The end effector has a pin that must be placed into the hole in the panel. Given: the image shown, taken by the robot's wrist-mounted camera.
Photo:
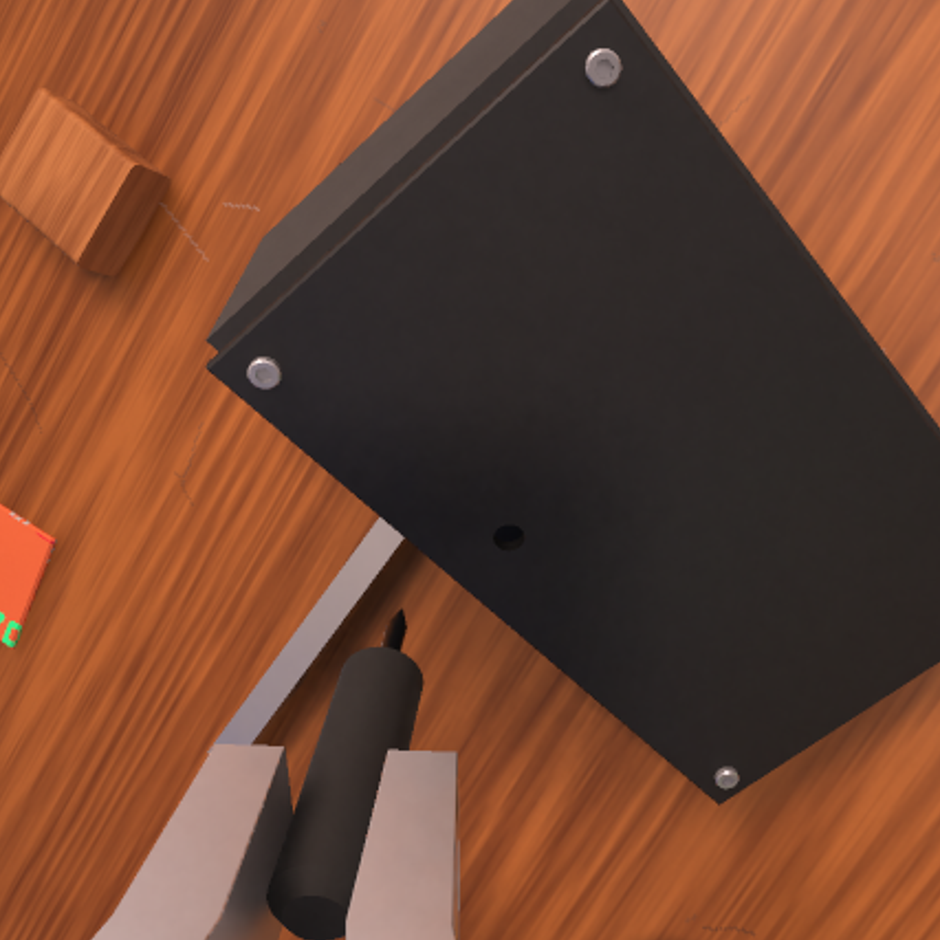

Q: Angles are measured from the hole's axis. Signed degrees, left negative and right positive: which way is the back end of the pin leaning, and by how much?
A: -6°
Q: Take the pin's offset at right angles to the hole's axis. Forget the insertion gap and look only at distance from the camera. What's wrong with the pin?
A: Too far from the camera.
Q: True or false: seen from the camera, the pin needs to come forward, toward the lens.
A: True
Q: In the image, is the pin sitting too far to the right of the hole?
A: No
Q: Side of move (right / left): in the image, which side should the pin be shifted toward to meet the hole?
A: Right
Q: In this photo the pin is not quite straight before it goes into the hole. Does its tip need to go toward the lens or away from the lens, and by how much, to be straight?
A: Toward the lens, 2°
